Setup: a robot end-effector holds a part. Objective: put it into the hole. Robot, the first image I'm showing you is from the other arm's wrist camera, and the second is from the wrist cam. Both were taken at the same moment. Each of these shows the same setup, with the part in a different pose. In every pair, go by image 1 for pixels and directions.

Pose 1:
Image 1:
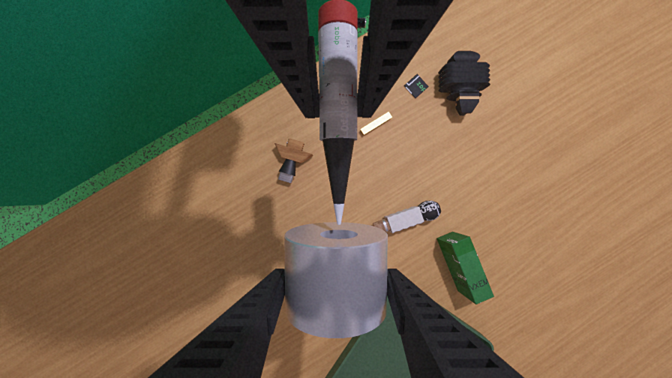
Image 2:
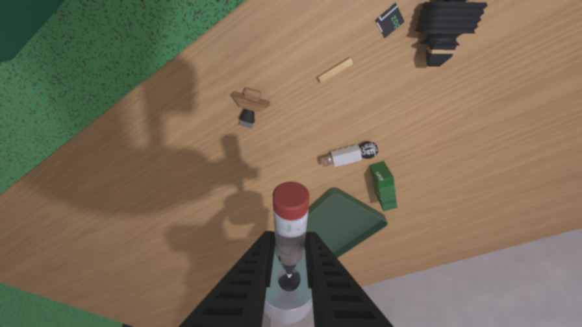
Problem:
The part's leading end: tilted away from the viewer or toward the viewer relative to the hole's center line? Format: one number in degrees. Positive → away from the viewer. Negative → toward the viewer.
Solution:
0
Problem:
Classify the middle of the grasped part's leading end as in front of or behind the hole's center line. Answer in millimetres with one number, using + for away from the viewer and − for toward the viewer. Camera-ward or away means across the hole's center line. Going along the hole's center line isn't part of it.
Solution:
0.0
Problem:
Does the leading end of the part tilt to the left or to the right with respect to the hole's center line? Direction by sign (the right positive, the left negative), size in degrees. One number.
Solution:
0
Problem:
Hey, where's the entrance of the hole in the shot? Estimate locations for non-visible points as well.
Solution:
[338, 234]
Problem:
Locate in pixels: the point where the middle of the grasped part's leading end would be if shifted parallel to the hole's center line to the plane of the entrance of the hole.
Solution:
[338, 234]
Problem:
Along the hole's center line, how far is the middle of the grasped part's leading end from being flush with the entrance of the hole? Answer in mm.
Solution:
4.8 mm

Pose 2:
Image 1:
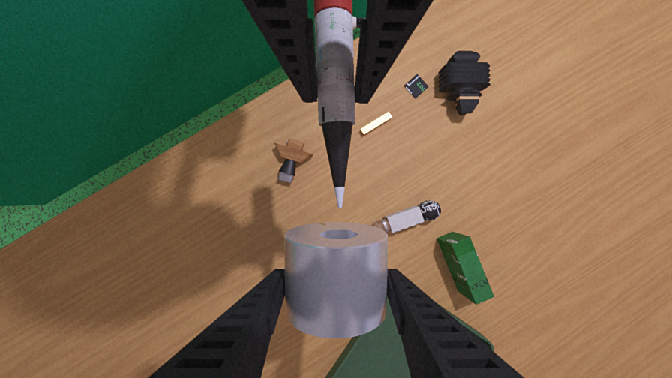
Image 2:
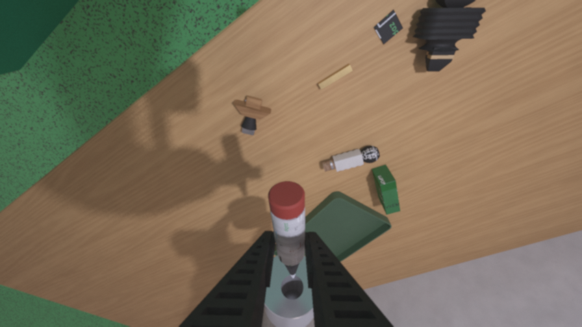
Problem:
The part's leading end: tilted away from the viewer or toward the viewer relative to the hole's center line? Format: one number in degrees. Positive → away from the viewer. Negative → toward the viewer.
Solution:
0
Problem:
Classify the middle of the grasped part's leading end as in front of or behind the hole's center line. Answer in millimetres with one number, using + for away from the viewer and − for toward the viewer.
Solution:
2.7
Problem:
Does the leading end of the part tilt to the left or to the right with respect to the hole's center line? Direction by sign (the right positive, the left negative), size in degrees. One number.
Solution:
2
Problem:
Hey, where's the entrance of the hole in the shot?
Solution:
[338, 234]
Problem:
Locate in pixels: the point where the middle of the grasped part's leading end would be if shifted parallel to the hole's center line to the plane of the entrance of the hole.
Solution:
[340, 232]
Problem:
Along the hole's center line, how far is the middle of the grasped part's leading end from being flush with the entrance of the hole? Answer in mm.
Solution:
12.5 mm

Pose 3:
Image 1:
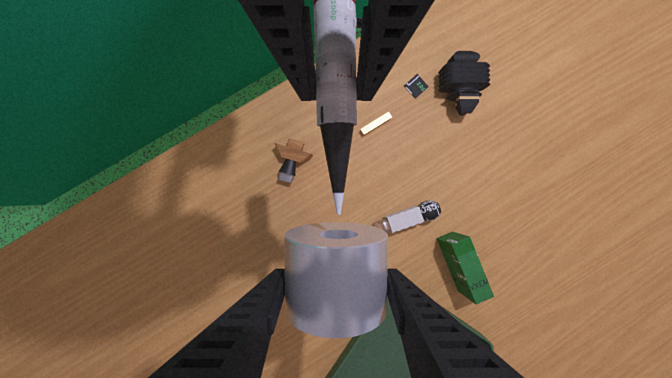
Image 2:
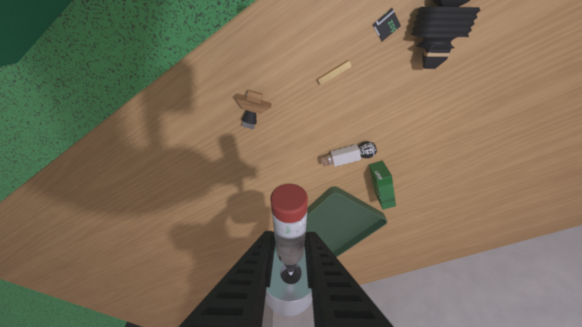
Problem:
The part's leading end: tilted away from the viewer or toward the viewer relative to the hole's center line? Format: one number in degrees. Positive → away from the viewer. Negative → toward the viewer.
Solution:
2
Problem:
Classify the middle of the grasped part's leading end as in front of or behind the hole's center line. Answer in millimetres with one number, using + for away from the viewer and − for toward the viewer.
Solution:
-5.0
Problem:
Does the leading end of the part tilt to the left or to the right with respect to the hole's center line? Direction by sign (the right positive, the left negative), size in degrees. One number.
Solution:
1
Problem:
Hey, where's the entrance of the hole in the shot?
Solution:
[338, 234]
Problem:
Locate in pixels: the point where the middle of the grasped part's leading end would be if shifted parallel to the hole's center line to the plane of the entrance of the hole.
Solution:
[338, 236]
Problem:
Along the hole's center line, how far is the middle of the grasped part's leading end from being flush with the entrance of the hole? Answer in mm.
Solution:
10.5 mm

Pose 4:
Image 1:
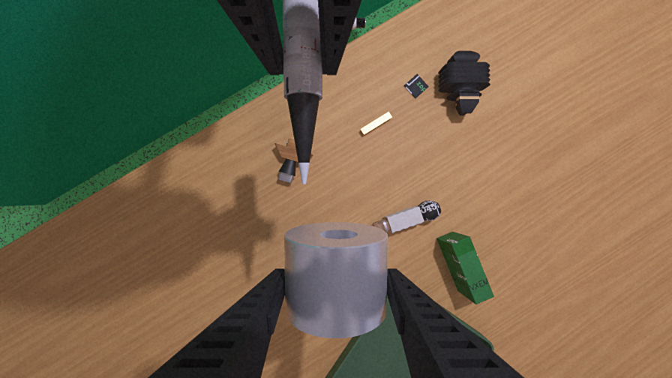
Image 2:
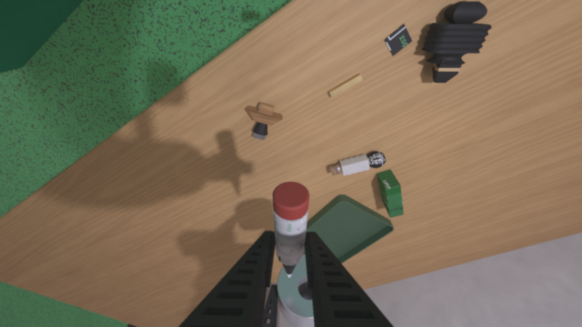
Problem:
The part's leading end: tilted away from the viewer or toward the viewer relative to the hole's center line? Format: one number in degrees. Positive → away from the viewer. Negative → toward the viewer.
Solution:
0
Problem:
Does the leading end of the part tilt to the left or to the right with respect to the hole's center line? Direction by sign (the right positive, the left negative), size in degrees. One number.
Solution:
0
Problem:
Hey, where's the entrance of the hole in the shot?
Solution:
[338, 234]
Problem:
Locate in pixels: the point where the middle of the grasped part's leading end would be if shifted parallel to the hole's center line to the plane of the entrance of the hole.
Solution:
[304, 234]
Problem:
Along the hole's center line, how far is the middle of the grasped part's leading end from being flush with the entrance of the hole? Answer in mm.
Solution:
24.1 mm

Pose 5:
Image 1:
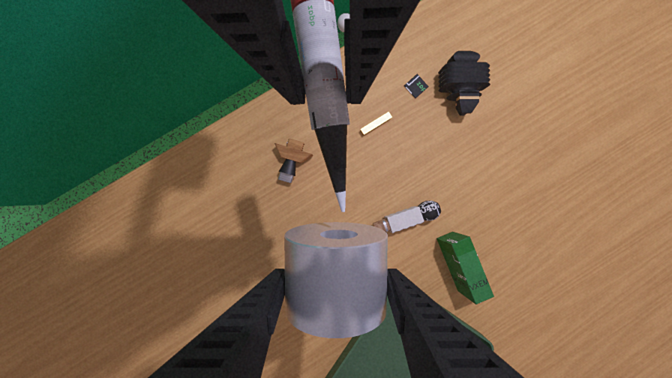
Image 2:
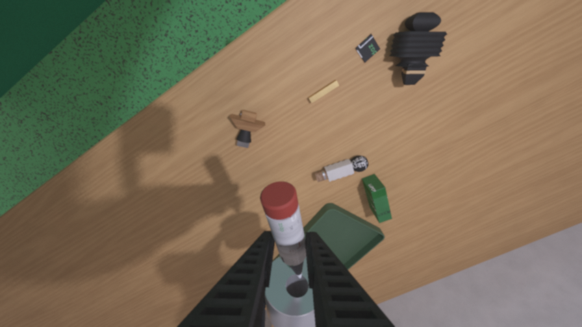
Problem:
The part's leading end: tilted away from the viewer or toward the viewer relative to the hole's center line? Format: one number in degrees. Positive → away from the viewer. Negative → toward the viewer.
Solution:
6
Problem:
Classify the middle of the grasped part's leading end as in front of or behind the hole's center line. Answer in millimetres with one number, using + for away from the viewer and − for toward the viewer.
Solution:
0.9
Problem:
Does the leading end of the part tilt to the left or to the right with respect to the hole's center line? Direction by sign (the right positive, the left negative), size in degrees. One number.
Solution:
8
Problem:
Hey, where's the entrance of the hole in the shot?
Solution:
[338, 234]
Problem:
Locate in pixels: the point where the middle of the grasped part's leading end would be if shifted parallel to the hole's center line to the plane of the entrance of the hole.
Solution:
[343, 233]
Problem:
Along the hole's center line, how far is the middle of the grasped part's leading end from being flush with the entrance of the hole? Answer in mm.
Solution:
10.8 mm

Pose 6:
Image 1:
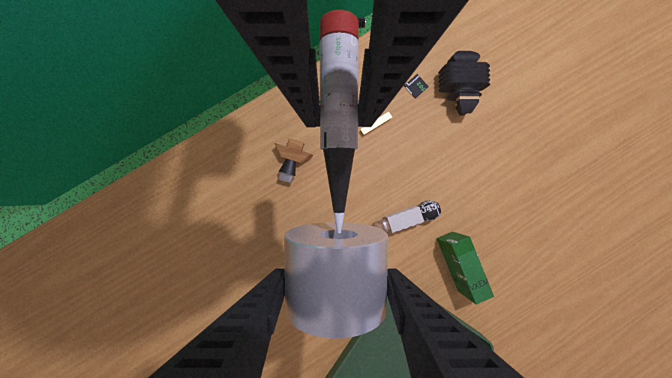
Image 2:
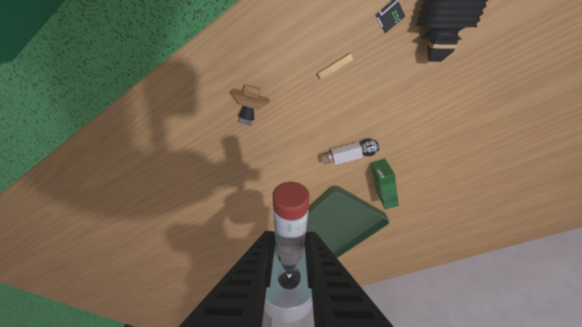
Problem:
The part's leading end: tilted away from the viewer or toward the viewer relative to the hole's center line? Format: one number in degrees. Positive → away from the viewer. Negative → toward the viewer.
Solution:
0
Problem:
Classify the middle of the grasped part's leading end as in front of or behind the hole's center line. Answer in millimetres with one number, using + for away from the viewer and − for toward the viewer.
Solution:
0.0
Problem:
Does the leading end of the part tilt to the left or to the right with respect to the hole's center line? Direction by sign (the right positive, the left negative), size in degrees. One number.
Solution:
0
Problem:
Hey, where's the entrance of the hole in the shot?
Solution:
[338, 234]
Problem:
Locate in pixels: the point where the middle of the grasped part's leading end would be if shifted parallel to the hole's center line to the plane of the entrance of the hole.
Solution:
[338, 234]
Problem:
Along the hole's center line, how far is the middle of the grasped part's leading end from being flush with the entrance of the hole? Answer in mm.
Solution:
0.6 mm
